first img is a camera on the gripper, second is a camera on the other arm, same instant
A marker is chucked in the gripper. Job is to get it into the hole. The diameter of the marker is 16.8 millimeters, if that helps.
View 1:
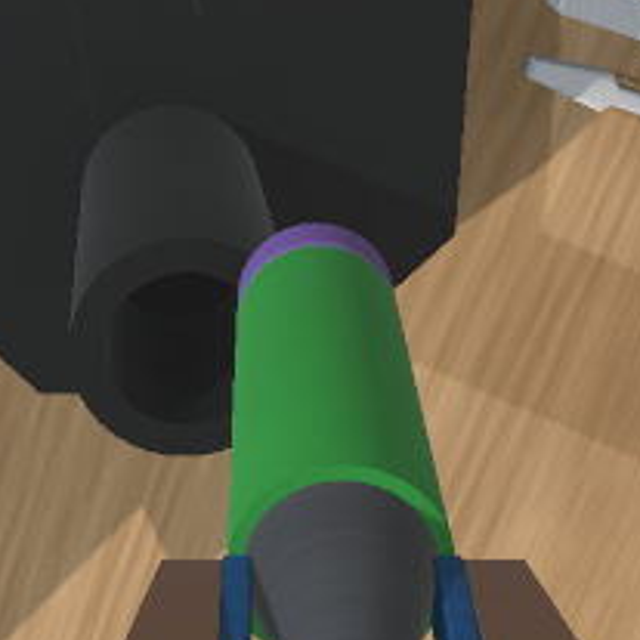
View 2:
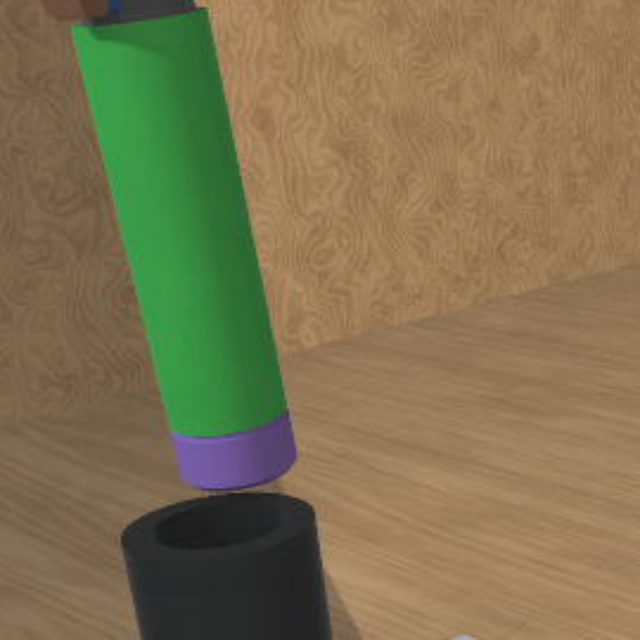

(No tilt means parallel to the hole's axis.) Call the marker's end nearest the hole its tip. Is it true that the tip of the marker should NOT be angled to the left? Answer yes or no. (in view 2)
no

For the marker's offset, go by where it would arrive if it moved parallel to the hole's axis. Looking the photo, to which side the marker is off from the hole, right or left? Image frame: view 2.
Right

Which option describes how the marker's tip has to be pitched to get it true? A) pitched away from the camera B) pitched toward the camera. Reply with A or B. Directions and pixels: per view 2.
B

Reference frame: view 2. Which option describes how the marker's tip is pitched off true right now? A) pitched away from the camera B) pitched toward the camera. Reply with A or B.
A

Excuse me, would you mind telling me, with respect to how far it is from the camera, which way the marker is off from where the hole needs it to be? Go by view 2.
Too far from the camera

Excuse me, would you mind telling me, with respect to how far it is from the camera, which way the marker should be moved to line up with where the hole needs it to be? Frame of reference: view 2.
Nearer the camera
